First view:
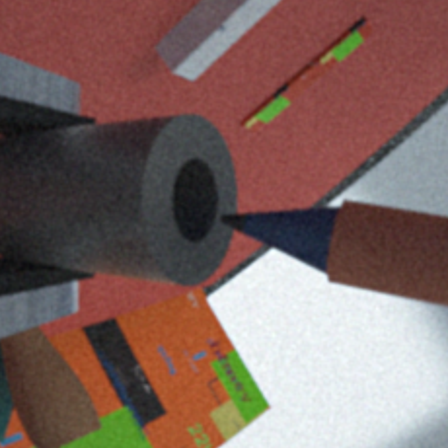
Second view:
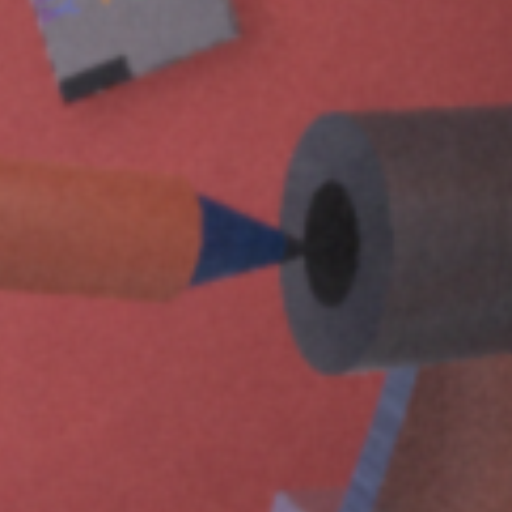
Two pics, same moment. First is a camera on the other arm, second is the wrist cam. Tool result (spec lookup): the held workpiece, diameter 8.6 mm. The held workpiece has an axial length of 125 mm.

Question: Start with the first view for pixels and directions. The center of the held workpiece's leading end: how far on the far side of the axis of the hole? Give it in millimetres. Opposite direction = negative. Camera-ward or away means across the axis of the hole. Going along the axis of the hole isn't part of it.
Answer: 0.2
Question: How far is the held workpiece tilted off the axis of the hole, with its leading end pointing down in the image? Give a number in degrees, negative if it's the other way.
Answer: -9
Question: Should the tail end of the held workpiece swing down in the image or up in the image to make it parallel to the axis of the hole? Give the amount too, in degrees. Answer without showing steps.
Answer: Up, 9 deg
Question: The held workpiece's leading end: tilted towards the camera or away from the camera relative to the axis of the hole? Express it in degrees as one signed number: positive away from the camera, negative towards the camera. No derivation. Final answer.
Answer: -8
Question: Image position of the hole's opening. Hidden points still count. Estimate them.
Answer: (196, 200)
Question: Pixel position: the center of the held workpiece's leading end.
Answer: (221, 218)
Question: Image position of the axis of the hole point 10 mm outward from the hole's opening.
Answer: (279, 201)
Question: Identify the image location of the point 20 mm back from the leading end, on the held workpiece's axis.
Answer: (407, 254)
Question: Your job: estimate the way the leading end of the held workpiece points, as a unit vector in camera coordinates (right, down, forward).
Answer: [-0.87, -0.15, 0.47]
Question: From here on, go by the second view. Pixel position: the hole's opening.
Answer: (329, 244)
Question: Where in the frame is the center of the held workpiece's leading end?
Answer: (307, 249)
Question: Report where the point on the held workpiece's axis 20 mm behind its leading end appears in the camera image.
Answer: (79, 230)
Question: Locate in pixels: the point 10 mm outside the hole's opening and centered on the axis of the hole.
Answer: (217, 251)
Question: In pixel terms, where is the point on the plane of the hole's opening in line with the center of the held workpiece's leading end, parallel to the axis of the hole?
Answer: (341, 246)
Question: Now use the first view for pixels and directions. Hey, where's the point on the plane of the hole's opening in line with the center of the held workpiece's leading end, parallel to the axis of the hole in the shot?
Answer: (197, 217)
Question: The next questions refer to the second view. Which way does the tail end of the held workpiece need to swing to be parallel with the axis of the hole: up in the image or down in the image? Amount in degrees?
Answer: Down, 6 deg
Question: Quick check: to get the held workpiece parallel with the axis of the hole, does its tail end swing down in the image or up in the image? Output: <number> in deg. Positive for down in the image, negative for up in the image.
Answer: 6
